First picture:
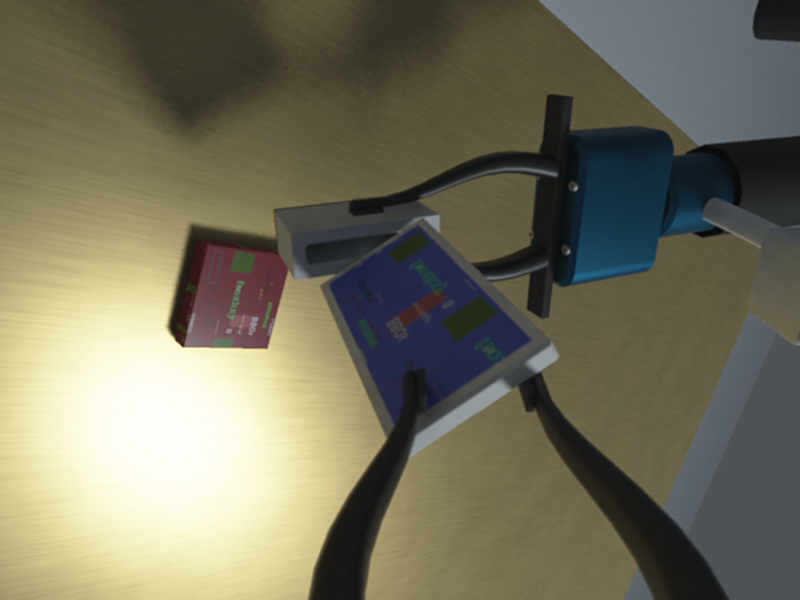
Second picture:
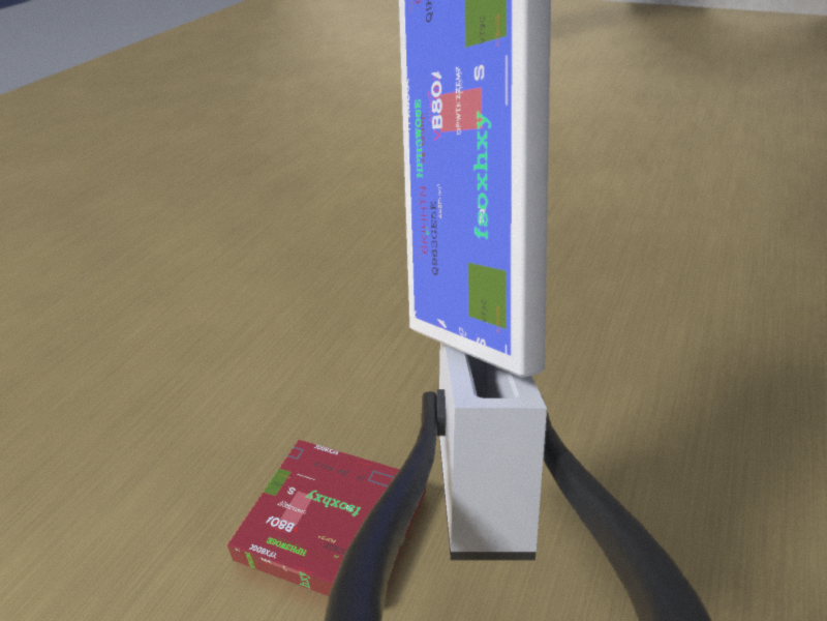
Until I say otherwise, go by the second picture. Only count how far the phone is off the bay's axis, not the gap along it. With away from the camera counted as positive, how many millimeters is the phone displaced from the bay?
-2 mm
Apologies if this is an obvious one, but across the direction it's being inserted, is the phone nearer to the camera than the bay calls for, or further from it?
nearer
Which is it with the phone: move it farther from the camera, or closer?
Move it farther from the camera, 2 mm.
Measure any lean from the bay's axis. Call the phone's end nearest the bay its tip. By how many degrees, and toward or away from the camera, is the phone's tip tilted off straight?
3 degrees, toward the camera.
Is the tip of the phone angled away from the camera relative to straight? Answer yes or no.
no
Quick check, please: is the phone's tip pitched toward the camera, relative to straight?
Yes
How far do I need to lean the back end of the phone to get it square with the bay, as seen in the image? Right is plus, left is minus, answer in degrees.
3°
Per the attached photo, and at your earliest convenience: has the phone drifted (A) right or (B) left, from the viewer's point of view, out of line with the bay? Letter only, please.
B
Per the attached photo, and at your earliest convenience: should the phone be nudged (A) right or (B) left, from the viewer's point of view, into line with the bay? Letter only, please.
A
